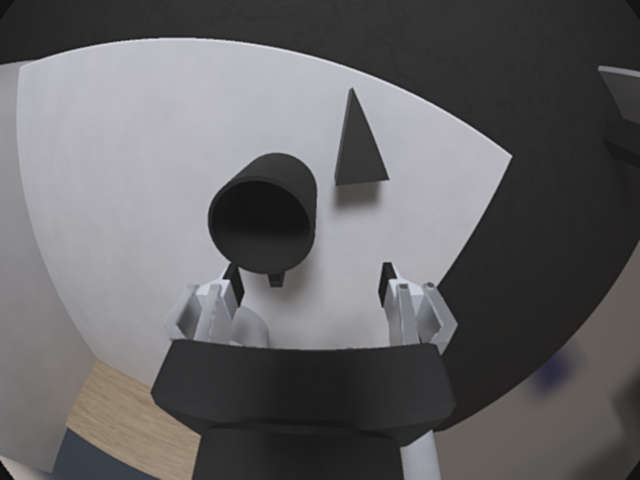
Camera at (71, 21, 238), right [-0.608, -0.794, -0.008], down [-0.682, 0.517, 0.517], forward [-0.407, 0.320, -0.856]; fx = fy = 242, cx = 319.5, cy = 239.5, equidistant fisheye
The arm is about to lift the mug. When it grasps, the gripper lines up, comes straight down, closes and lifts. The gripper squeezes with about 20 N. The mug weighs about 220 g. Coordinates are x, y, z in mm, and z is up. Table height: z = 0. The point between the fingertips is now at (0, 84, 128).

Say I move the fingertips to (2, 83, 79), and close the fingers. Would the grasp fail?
No.

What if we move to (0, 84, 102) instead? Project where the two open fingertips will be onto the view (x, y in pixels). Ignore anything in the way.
(251, 254) and (372, 253)

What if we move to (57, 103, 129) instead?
(159, 232) and (293, 229)
